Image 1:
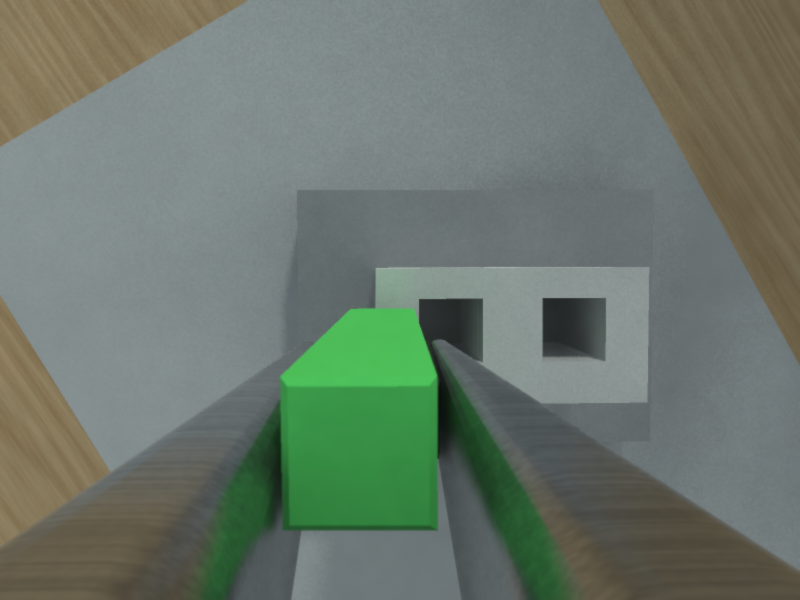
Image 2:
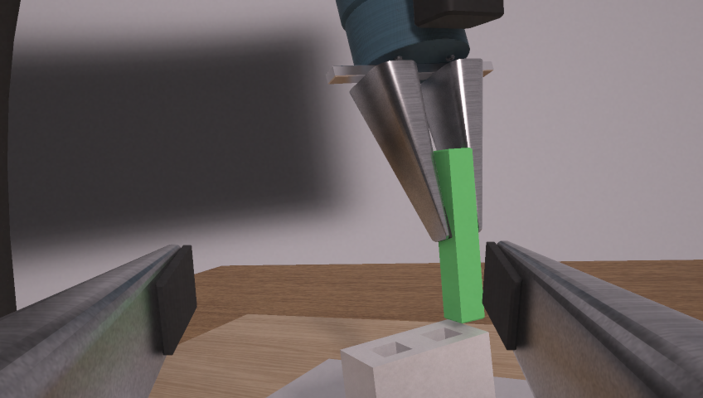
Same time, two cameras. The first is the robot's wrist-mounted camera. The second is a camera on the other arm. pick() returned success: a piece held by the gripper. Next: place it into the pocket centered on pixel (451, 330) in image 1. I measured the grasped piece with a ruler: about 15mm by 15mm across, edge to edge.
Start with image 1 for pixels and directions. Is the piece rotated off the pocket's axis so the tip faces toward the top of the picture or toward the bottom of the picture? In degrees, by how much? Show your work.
Tip at (382, 339)
50 mm back along its center line: (374, 378)
If it were straight, that would be at (387, 377)
The difference has a component of 1.4 px toward the bottom of the picture
At about 6.26 px/mm, that's 1.4 / 6.26 = 0.2 mm
Its tail end leans asin(0.2 / 50) = 0° that way
So: 0°
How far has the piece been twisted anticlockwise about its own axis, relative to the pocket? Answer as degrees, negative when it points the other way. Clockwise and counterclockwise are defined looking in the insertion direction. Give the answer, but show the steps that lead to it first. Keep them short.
Across its tip, its midline runs from (354, 339) to (410, 339)
Matched to the pocket, that would run from (354, 339) to (410, 339)
So it's rolled about 0°
So: 0
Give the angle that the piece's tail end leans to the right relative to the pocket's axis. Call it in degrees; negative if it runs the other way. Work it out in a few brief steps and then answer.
Tip at (382, 339)
50 mm back along its center line: (374, 378)
If it were straight, that would be at (387, 377)
The difference has a component of 12.7 px to the left
At about 6.3 px/mm, that's 12.7 / 6.3 = 2.0 mm
Its tail end leans asin(2.0 / 50) = 2° that way, so its tip points to the right
So: -2
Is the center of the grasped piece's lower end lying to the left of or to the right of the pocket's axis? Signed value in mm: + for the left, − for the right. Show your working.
Tip at (382, 339), pocket at (451, 330)
Gap along the axis ≈ 3.9 mm
Pushed straight in, it lands at (382, 337)
Its miss has a component of 68.7 px to the left
Scale that way ≈ 4.06 px/mm
Offset = 68.7 / 4.06 = 16.9 mm
So: +16.9
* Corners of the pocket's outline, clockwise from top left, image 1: (418, 298), (483, 298), (483, 362), (419, 362)
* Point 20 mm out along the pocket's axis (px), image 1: (462, 340)
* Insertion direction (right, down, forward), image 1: [-0.02, -0.04, 1.00]
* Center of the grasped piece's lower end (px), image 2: (464, 318)
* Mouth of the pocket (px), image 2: (440, 334)
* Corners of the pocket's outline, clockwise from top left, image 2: (419, 334), (444, 327), (462, 333), (437, 341)
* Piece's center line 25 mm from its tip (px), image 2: (460, 271)
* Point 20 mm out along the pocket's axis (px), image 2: (436, 295)
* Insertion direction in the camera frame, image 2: [0.12, 0.99, 0.06]
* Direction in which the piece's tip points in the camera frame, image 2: [0.08, 1.00, 0.04]
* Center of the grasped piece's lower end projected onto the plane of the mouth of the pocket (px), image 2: (465, 325)
